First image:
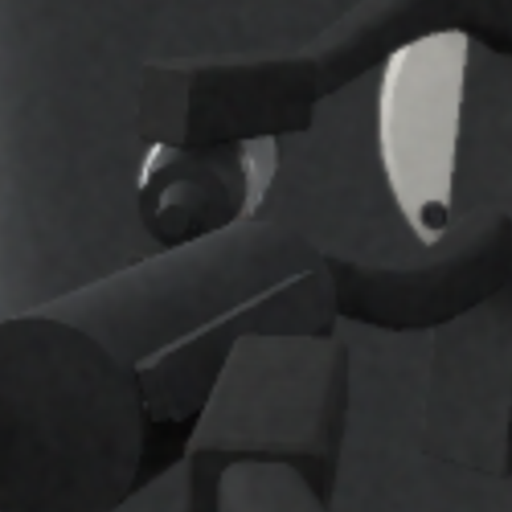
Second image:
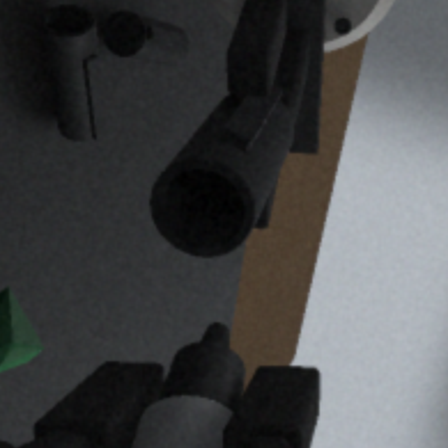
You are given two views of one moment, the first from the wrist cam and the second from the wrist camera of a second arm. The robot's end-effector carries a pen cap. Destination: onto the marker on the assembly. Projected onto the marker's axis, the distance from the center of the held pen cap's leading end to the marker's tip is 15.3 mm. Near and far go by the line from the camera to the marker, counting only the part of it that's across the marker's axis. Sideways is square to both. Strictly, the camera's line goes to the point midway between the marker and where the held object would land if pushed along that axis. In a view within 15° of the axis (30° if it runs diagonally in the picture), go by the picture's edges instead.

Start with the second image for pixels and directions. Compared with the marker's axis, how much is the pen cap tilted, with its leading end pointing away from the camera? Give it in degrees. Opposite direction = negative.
-14

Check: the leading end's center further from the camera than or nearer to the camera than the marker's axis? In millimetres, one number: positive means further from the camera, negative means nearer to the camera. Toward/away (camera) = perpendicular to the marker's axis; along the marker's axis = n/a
-10.2

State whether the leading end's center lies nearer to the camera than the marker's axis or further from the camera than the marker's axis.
nearer

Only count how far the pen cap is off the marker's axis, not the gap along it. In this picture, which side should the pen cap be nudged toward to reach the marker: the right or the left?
It should be nudged toward the right.

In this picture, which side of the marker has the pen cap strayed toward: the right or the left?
It has strayed toward the left.

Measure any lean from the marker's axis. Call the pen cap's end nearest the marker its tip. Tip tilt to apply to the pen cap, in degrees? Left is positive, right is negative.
-5°
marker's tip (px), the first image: (173, 220)
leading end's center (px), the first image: (260, 300)
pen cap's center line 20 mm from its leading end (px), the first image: (182, 345)
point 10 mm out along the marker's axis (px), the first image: (157, 240)
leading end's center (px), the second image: (202, 209)
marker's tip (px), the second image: (218, 331)
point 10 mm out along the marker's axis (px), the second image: (228, 289)
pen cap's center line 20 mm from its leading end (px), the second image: (227, 170)
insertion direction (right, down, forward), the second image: [-0.03, 0.62, -0.79]
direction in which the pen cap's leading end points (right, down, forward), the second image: [-0.04, 0.40, -0.92]
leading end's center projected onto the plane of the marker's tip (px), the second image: (183, 269)
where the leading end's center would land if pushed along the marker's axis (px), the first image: (275, 265)

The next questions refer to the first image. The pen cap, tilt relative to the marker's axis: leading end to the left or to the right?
right

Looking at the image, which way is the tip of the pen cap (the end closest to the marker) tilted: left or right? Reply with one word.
right
